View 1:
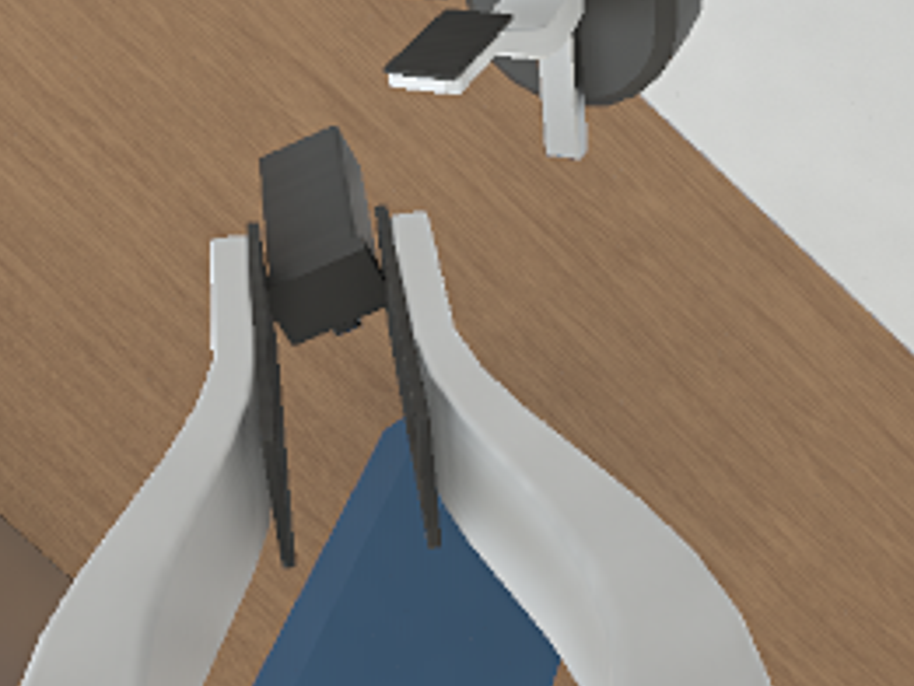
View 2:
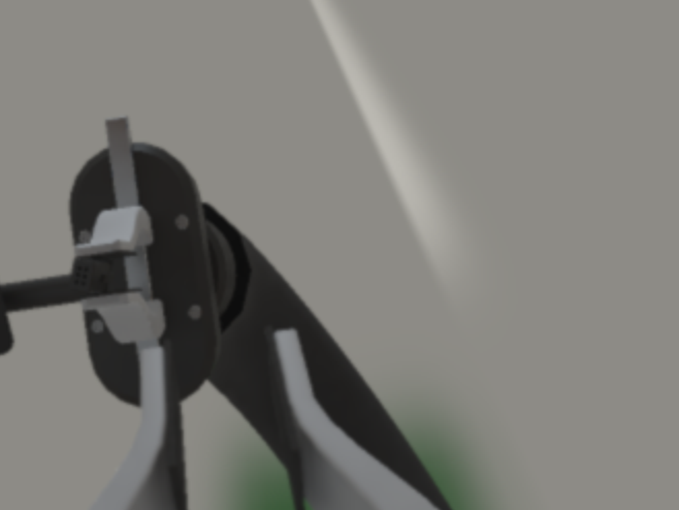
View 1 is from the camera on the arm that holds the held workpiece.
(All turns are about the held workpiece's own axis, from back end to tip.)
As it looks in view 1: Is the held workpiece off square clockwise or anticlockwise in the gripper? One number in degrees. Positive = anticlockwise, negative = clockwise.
+19
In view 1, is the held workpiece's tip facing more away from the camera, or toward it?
Away
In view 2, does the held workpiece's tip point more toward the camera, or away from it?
Toward
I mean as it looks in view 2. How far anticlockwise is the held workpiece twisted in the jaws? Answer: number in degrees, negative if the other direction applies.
-19
